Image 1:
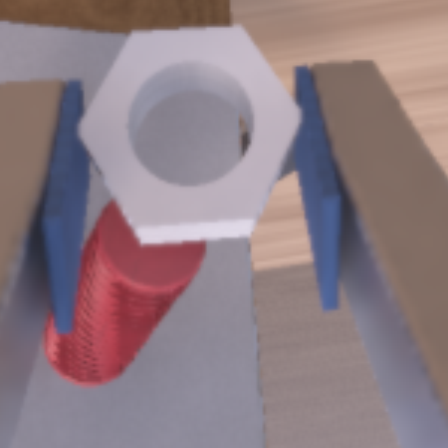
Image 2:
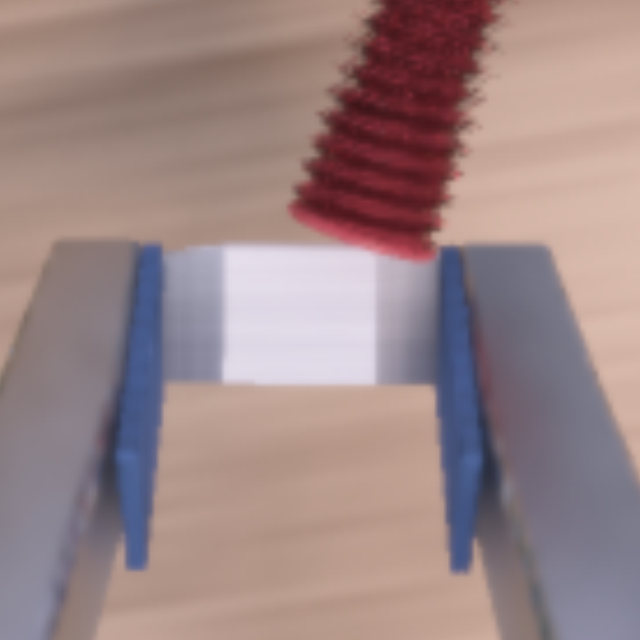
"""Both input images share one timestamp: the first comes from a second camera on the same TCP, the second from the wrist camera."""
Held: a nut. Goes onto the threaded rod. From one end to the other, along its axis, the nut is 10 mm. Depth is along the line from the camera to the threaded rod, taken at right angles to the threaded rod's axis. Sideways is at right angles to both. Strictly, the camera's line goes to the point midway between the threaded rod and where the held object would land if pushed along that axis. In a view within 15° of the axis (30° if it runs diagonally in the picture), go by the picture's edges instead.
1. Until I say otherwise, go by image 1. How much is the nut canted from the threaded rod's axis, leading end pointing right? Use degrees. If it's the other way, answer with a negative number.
8
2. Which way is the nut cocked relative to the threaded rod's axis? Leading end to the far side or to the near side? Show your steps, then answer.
Leading end at [192, 146]
10 mm back along its center line: [191, 122]
If it were straight, that would be at [220, 100]
The difference has a component of 30.6 px to the near side
At about 8.62 px/mm, that's 30.6 / 8.62 = 3.5 mm
Its rear end leans asin(3.5 / 10) = 20° that way, so its leading end points to the far side
Answer: Far side
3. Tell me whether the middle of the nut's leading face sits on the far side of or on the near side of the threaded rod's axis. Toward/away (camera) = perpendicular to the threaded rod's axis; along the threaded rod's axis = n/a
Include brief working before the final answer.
Image 1: leading end at [192, 146], threaded rod at [154, 234]
Image 2: leading end at [300, 252], threaded rod at [359, 236]
Let g be the gap along the axis, d the offset away from image 1's camera, and s the offset to the right in image 1
s ≈ -1.4 mm
In image 1 it looks 9.5 mm out along the axis: 0.46 g + 0.89 d + 0.01 s = 9.5
In image 2 it looks 2.7 mm out along the axis: 0.99 g - 0.11 d + 0.08 s = 2.7
Solving: g = 3.8 mm, d = 8.7 mm
Answer: Far side
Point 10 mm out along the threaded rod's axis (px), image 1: [180, 192]
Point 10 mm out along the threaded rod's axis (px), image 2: [317, 361]
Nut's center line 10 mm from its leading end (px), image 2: [299, 380]
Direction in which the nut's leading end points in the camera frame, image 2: [0.01, -0.99, 0.13]
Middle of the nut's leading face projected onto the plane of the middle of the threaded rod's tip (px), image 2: [316, 206]
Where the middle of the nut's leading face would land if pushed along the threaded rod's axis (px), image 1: [182, 163]
